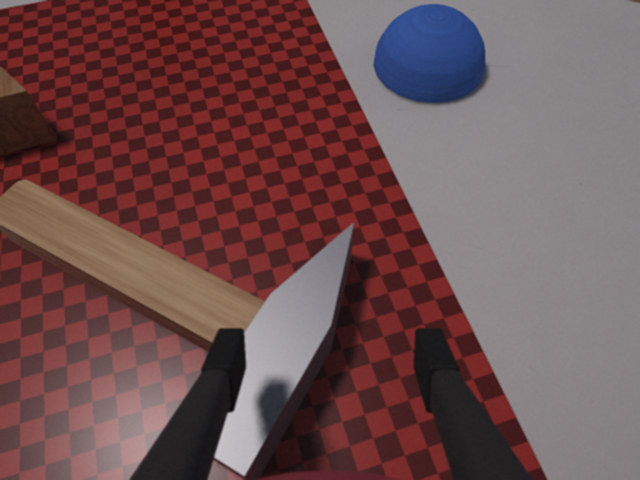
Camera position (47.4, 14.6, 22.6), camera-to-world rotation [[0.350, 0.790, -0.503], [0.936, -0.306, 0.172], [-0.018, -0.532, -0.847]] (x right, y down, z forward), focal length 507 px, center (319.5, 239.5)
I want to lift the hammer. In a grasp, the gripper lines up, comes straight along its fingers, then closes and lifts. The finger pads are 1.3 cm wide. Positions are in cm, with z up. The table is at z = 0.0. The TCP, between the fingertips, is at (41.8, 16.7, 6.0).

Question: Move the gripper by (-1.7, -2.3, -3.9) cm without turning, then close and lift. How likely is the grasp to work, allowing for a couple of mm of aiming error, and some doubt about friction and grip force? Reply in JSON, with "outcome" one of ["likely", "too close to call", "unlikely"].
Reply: {"outcome": "too close to call"}

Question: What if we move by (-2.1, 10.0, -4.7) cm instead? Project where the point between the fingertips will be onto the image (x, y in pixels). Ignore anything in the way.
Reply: (511, 271)

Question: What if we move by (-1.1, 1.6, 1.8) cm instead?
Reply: (363, 284)

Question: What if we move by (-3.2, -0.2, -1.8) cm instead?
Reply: (297, 294)

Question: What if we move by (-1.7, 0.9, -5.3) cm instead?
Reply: (335, 349)
